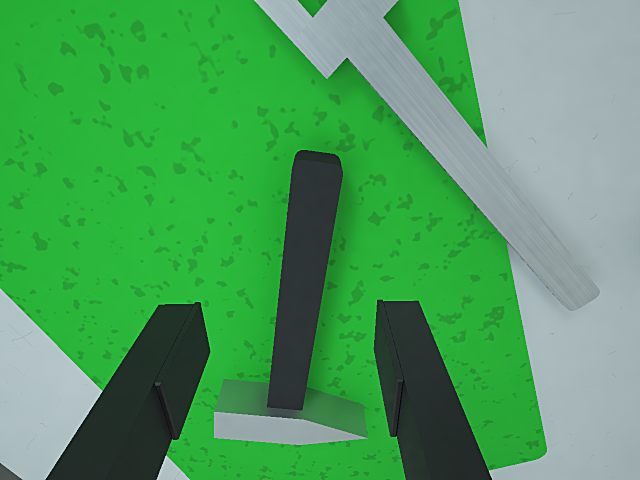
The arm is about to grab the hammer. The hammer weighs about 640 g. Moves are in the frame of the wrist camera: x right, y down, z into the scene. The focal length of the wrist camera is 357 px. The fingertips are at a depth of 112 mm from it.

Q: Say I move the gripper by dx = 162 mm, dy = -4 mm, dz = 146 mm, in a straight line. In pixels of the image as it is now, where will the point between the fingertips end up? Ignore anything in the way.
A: [530, 271]

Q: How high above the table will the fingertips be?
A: -22 mm

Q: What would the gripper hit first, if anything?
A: The wrench

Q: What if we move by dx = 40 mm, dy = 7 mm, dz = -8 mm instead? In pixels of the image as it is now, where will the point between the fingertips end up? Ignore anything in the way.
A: [425, 356]

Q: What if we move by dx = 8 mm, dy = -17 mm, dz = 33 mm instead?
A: [316, 264]
